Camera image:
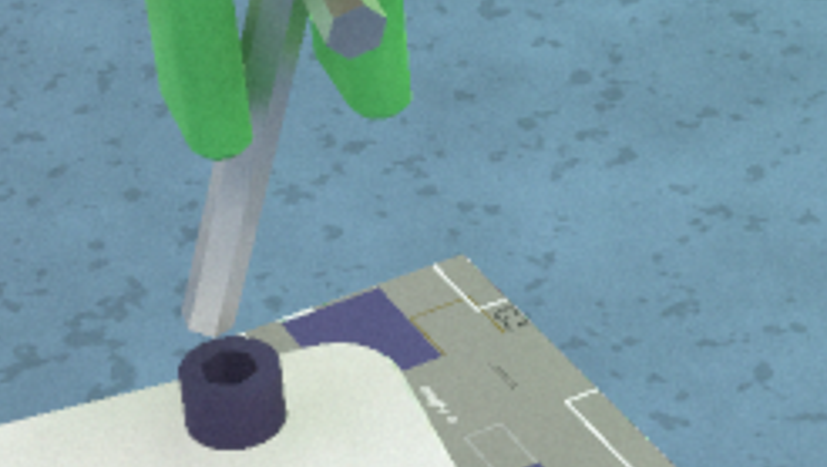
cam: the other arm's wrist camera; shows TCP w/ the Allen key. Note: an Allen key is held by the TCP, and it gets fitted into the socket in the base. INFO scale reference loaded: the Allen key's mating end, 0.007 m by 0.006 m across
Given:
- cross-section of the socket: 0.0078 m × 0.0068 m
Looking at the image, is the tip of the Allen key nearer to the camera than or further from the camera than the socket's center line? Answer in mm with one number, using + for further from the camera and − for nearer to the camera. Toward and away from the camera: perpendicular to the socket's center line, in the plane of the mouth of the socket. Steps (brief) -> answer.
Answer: Tip at [206, 321], socket at [229, 367]
Gap along the axis ≈ 5.5 mm
Pushed straight in, it lands at [211, 355]
Its miss has a component of 14.6 px further from the camera
Scale that way ≈ 4.75 px/mm
Offset = 14.6 / 4.75 = 3.1 mm
Final answer: 3.1
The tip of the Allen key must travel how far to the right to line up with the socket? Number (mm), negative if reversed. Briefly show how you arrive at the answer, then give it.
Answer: Tip at [206, 321], socket at [229, 367]
Gap along the axis ≈ 5.5 mm
Pushed straight in, it lands at [211, 355]
Its miss has a component of 16.2 px to the left
Scale that way ≈ 7.77 px/mm
Offset = 16.2 / 7.77 = 2.1 mm
Final answer: 2.1
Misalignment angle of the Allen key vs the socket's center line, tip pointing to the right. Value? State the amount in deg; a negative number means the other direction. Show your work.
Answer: Tip at [206, 321]
30 mm back along its center line: [249, 135]
If it were straight, that would be at [179, 122]
The difference has a component of 67.3 px to the right
At about 8.41 px/mm, that's 67.3 / 8.41 = 8.0 mm
Its rear end leans asin(8.0 / 30) = 15° that way, so its tip points to the left
Final answer: -15
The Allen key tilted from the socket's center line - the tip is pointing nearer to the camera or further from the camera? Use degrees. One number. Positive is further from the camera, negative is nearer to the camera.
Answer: 6
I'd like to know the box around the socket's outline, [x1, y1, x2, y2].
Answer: [201, 350, 257, 385]
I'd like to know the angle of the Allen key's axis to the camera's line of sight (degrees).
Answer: 49
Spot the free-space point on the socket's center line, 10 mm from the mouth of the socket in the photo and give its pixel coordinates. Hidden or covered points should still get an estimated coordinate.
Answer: [221, 305]
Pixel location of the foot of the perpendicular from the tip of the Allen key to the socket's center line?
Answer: [225, 333]
